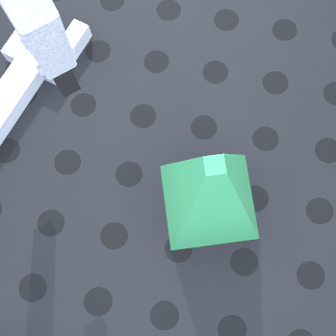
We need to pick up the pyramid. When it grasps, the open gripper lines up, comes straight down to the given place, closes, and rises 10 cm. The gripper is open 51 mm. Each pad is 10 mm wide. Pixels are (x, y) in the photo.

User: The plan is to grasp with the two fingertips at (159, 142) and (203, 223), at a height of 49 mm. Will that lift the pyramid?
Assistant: No
